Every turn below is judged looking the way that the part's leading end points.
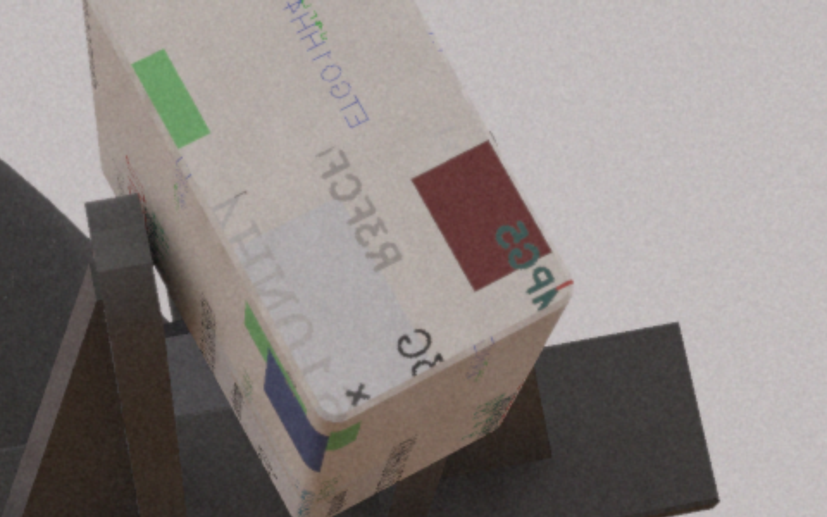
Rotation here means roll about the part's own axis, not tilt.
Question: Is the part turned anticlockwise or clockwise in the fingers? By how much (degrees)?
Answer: Clockwise, 17.3 degrees

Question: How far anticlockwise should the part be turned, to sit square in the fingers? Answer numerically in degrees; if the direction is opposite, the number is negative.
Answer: 17.3
